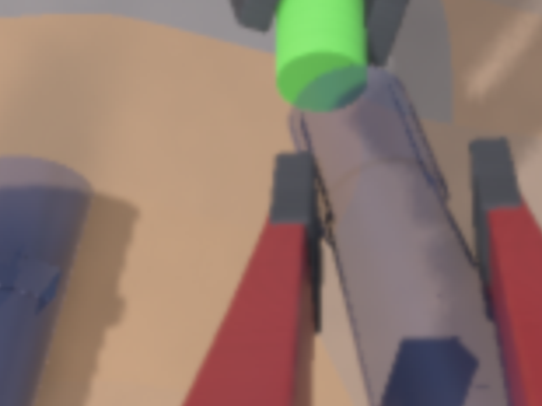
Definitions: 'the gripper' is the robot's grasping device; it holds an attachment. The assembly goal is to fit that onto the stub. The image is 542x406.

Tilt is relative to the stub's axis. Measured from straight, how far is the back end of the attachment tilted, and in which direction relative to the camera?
10°, toward the camera
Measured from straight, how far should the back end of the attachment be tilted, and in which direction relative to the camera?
10°, away from the camera
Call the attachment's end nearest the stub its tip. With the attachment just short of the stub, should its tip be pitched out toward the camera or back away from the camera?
Out toward the camera
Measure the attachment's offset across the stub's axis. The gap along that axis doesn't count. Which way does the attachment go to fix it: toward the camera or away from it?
Toward the camera, 1.8 mm.
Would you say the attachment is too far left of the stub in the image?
No
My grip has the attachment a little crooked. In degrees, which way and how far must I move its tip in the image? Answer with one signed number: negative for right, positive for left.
-11°
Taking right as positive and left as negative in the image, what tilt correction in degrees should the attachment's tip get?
11°
